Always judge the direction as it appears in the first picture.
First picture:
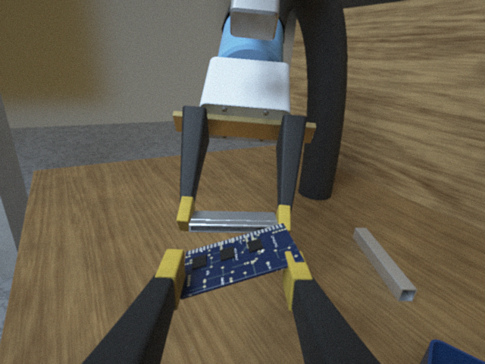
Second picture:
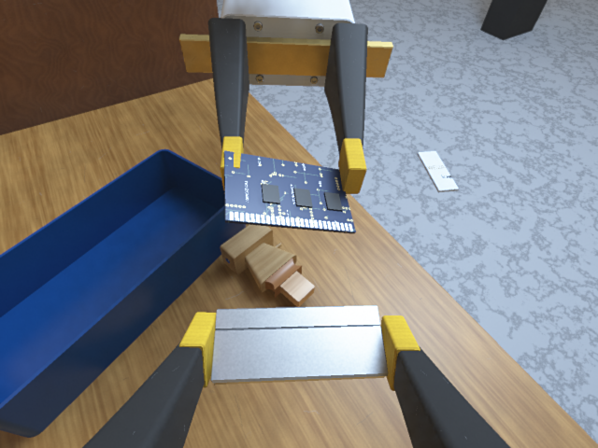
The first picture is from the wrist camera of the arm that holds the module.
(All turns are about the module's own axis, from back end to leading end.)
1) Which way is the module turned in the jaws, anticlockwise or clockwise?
Anticlockwise
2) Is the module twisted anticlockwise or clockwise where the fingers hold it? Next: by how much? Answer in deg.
17 degrees anticlockwise
